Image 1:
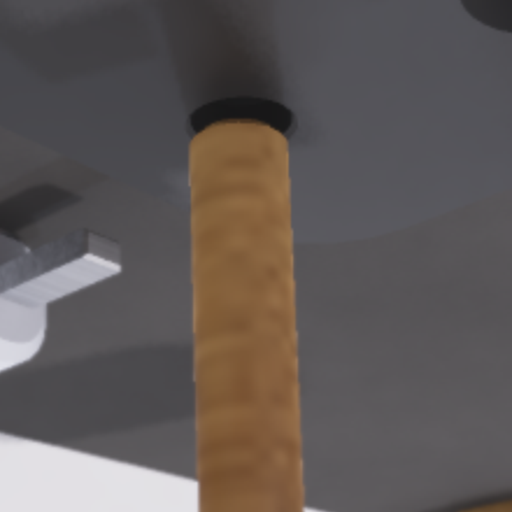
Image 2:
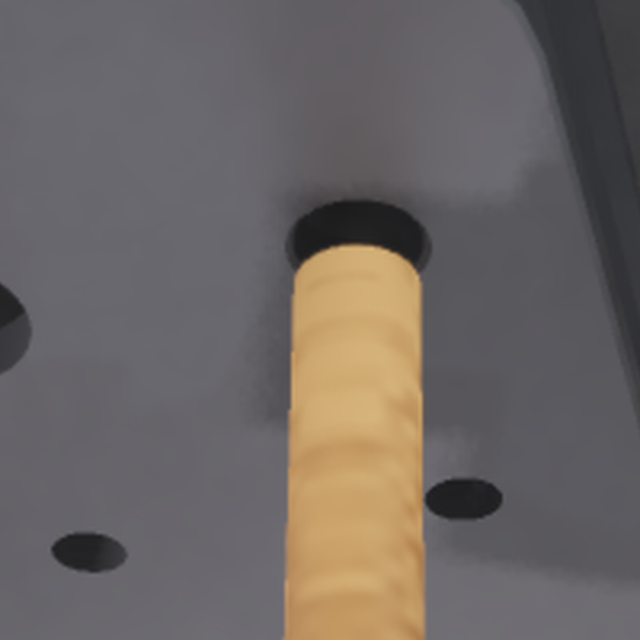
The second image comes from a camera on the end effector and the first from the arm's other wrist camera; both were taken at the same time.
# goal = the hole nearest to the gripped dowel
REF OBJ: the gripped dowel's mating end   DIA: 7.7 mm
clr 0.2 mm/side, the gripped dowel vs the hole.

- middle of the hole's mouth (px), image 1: [241, 125]
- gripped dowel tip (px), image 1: [238, 137]
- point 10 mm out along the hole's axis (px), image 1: [245, 240]
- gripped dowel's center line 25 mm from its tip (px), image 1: [248, 439]
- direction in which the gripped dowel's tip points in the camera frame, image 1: [-0.04, -0.95, 0.30]
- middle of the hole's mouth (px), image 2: [358, 248]
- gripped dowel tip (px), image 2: [357, 275]
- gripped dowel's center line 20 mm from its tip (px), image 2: [354, 553]
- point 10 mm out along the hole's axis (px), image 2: [357, 380]
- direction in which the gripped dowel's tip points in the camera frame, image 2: [0.00, -0.86, 0.51]
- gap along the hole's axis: 1.4 mm
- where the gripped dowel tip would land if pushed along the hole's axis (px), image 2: [357, 257]
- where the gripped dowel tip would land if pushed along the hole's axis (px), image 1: [237, 121]
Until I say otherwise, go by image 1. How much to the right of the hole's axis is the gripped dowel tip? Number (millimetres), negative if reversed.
-0.3
